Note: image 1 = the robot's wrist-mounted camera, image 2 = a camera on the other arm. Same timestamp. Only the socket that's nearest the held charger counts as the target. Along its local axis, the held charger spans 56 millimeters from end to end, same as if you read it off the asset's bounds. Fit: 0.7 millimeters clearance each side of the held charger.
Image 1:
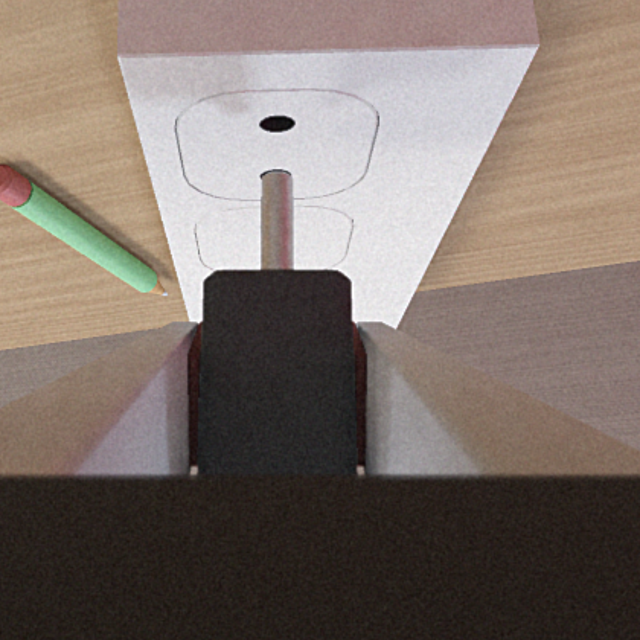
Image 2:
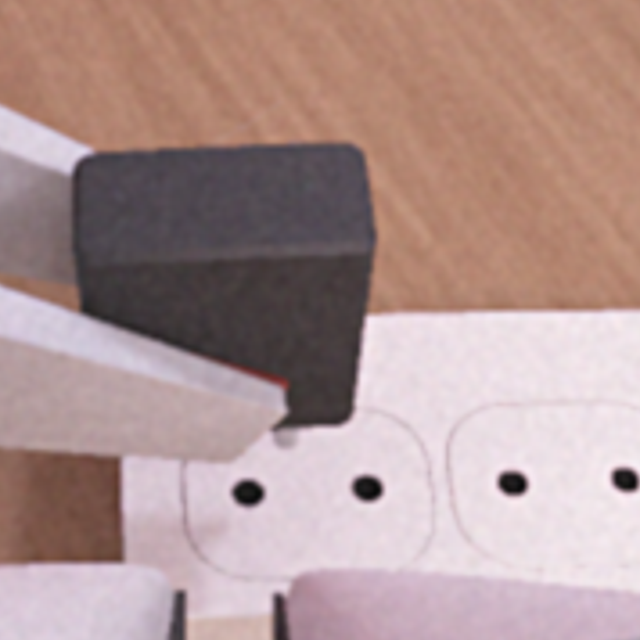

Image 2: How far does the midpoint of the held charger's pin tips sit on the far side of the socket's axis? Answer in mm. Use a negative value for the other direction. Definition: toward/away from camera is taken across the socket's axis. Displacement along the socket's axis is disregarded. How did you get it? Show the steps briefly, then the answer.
Image 2: tip at (222, 442), socket at (308, 490)
Image 1: tip at (277, 204), socket at (276, 151)
Let g be the gap along the axis, d the offset away from image 2's camera, and s the offset to the right in image 2
s ≈ -13.5 mm
In image 2 it looks 6.1 mm out along the axis: 0.54 g + 0.84 d + 0.04 s = 6.1
In image 1 it looks 7.6 mm out along the axis: 0.89 g + 0.06 d + 0.45 s = 7.6
Solving: g = 15.5 mm, d = -2.1 mm
So: -2.1
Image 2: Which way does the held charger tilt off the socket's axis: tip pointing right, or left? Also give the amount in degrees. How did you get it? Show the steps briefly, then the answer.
Tip at (222, 442)
50 mm back along its center line: (222, 228)
If it were straight, that would be at (223, 217)
The difference has a component of 0.0 px left
At about 8.07 px/mm, that's 0.0 / 8.07 = 0.0 mm
Its tail end leans asin(0.0 / 50) = 0° that way
So: 0 degrees
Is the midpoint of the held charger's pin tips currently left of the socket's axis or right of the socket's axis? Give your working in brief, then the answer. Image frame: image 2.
Tip at (222, 442), socket at (308, 490)
Gap along the axis ≈ 15.4 mm
Pushed straight in, it lands at (222, 497)
Its miss has a component of 85.2 px left
Scale that way ≈ 6.31 px/mm
Offset = 85.2 / 6.31 = 13.5 mm
So: Left
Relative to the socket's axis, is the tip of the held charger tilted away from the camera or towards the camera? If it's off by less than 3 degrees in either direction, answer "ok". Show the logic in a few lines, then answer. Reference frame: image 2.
Tip at (222, 442)
50 mm back along its center line: (222, 228)
If it were straight, that would be at (223, 217)
The difference has a component of 11.2 px towards the camera
At about 5.94 px/mm, that's 11.2 / 5.94 = 1.9 mm
Its tail end leans asin(1.9 / 50) = 2° that way, so its tip points away from the camera
So: ok
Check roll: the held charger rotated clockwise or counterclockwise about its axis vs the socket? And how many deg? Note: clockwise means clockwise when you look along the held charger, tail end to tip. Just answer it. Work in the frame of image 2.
1 degree counterclockwise
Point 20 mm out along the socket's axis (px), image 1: (281, 265)
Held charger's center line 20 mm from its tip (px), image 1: (277, 338)
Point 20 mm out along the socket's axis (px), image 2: (314, 418)
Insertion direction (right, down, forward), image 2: [-0.06, 0.49, 0.87]
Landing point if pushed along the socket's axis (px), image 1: (273, 111)
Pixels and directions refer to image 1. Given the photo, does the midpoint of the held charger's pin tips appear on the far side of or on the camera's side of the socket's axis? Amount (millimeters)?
13.6 mm to the camera's side
